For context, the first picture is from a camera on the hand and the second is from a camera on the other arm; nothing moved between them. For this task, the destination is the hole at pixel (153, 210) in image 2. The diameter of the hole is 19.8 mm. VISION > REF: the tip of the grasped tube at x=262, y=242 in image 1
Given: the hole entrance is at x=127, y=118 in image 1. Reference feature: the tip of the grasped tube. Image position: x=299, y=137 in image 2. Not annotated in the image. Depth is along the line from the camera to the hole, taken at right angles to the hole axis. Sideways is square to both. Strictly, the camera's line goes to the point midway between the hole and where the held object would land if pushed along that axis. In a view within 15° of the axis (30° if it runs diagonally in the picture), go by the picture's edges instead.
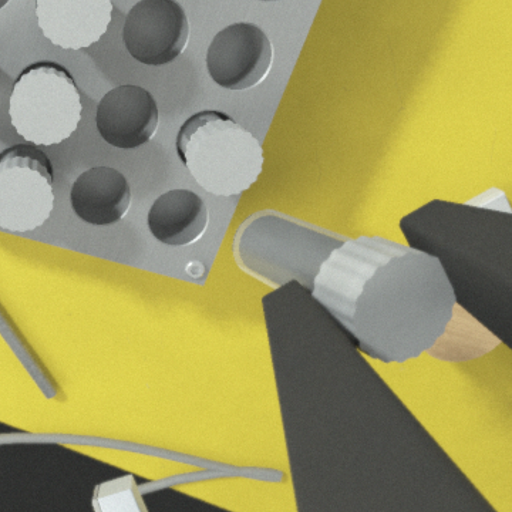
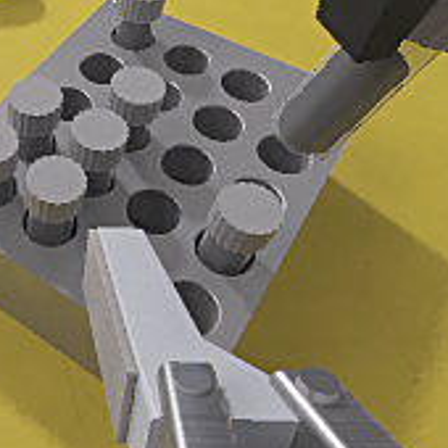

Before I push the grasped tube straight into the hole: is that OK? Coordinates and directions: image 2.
No. Swing the grasped tube's tail end 11° to the left and 9° toward the viewer, pivoting on its leading end. Move the grasped tube 27.3 mm to the left and 11.3 mm away from the viewer. Then push it straight in.
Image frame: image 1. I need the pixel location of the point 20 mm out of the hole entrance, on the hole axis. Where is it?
x=135, y=131
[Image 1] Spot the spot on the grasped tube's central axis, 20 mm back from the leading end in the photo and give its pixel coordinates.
x=311, y=265
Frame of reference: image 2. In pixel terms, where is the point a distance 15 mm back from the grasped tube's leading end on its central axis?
x=341, y=93
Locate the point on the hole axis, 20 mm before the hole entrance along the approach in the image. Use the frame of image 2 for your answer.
x=166, y=178
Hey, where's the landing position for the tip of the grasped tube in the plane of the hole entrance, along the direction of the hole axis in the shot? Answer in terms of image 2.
x=216, y=268
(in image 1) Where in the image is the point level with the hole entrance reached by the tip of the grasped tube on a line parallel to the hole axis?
x=200, y=166
